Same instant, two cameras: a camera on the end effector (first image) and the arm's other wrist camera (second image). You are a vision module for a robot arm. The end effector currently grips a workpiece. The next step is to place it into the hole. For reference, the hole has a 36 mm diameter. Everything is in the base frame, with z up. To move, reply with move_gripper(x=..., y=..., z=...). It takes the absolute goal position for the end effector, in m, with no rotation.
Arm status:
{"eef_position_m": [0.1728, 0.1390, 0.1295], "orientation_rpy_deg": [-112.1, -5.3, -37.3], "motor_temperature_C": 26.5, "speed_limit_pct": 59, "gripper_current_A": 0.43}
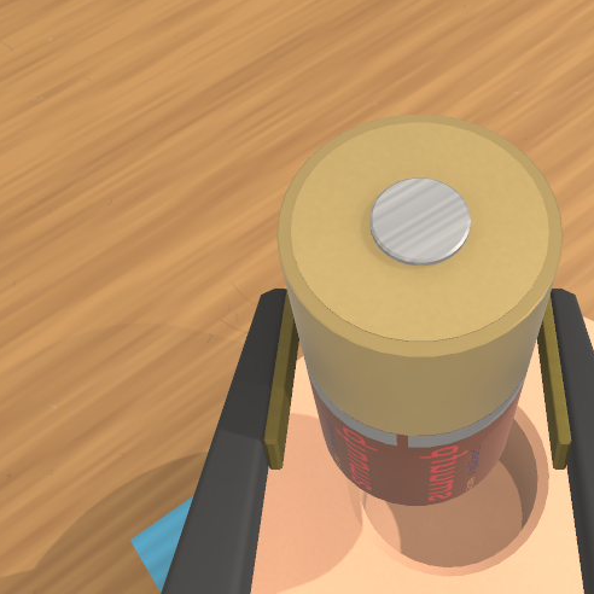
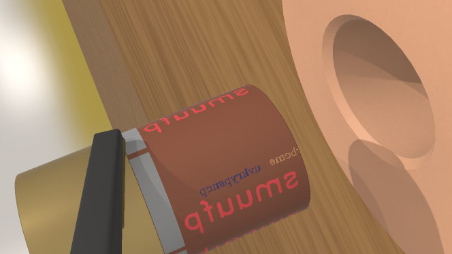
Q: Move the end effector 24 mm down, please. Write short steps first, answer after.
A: Now at [0.1728, 0.1390, 0.1295]
Move by [0.0000, 0.0000, -0.0240]
x: 0.1728 + 0.0000 = 0.1728
y: 0.1390 + 0.0000 = 0.1390
z: 0.1295 - 0.0240 = 0.1055
=> move_gripper(x=0.1728, y=0.1390, z=0.1055)
